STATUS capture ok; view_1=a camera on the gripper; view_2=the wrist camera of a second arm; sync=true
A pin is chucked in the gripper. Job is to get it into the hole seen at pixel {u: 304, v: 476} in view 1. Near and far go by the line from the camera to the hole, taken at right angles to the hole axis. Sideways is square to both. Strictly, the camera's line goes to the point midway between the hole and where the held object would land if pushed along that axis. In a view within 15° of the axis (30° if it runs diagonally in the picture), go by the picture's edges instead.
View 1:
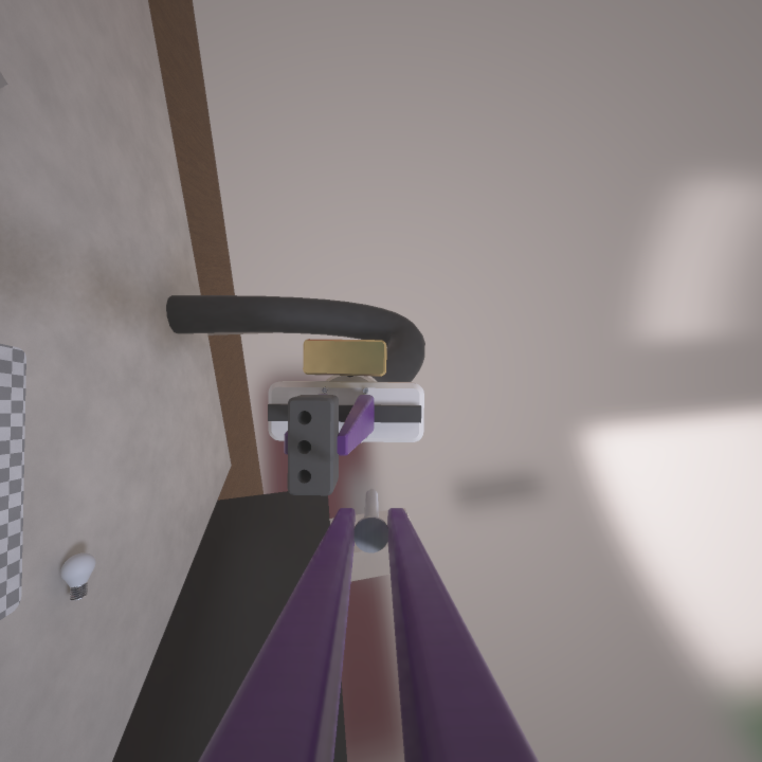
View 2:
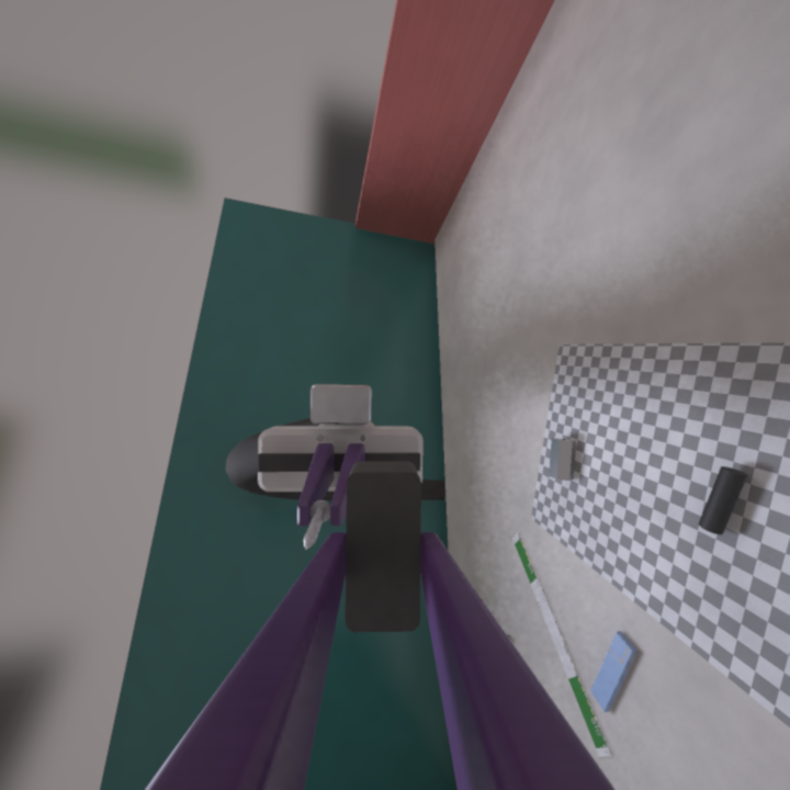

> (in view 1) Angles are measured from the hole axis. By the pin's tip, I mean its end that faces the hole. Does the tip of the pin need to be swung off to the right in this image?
Yes.
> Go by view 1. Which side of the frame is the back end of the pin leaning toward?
Right
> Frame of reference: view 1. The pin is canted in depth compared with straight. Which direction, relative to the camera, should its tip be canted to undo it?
Toward the camera
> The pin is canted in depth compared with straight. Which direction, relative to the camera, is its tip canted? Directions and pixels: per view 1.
Away from the camera
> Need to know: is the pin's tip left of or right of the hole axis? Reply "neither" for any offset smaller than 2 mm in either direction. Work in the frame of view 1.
Right
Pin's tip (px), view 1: [371, 489]
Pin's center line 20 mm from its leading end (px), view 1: [371, 510]
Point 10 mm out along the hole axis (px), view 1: [298, 484]
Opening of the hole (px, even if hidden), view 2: [390, 568]
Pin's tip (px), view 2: [306, 548]
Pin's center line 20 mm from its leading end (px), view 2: [315, 525]
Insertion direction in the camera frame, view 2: [0.03, -0.01, -1.00]
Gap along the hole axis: 0.0139 m
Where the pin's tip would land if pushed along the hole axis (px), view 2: [296, 568]
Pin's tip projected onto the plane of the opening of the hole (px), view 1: [373, 477]
